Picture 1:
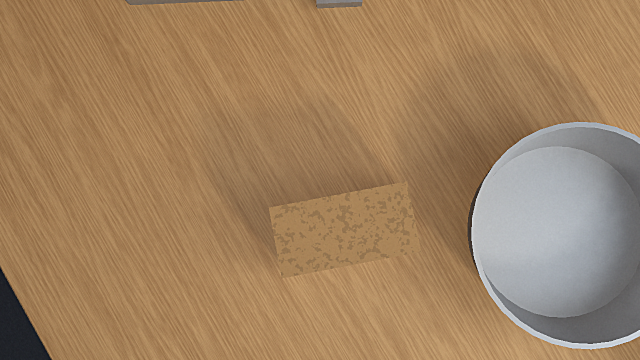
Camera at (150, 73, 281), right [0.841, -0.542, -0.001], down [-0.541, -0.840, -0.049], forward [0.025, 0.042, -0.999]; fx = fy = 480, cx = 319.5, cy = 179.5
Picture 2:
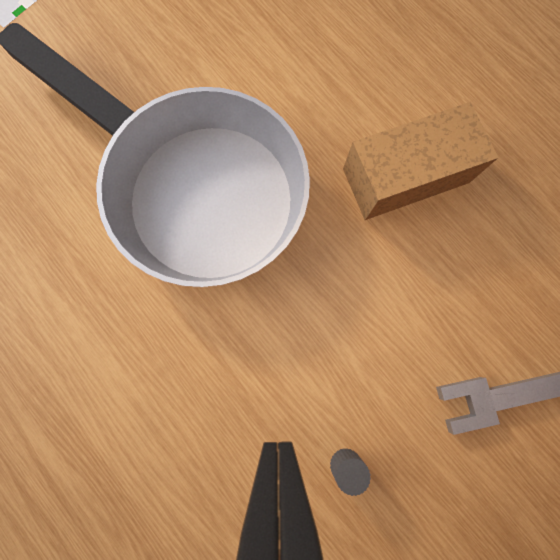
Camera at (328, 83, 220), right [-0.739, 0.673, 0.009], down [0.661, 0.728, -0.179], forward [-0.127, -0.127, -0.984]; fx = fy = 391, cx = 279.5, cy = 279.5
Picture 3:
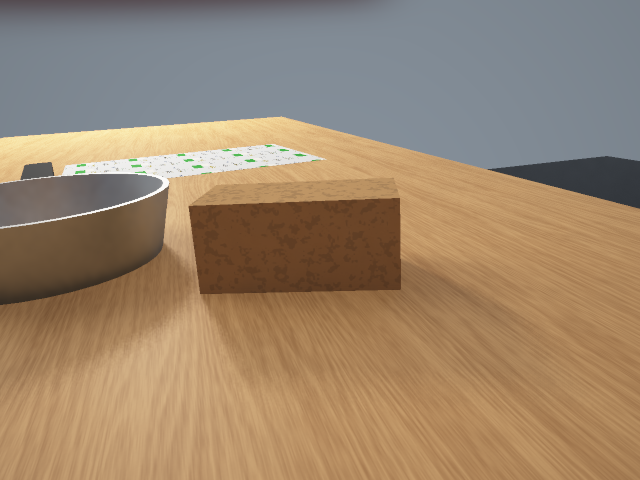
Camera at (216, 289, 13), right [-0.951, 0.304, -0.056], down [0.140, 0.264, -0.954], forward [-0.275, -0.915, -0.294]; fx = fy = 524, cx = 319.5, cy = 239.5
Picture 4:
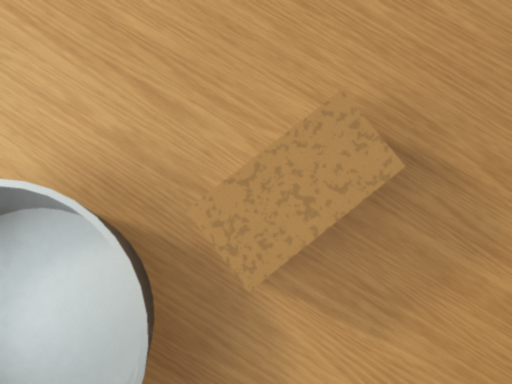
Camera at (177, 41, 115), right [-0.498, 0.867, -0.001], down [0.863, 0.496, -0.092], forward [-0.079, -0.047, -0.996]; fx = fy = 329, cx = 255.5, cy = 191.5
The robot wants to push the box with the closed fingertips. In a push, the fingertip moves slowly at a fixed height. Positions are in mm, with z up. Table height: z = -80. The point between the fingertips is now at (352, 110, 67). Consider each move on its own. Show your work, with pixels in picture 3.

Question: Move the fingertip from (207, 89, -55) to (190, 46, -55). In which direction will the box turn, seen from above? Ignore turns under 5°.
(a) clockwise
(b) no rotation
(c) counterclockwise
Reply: Center of mass: (301, 233)
Path: (196, 268) to (225, 234)
Looking along the push, its line passes 35 mm left of the center of mass.
Pushing on the left turns it clockwise.
Answer: a

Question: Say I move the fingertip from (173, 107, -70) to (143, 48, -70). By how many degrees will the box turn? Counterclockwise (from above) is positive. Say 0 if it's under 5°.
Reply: Center of mass: (301, 233)
Path: (294, 305) to (321, 251)
Looking along the push, its line passes 8 mm right of the center of mass.
Pushing on the right turns it counterclockwise.
Answer: 20

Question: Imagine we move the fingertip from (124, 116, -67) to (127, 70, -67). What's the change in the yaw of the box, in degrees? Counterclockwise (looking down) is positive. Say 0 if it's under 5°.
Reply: Center of mass: (301, 233)
Path: (421, 286) to (368, 253)
Looking along the push, its line passes 25 mm right of the center of mass.
Pushing on the right turns it counterclockwise.
Answer: 17
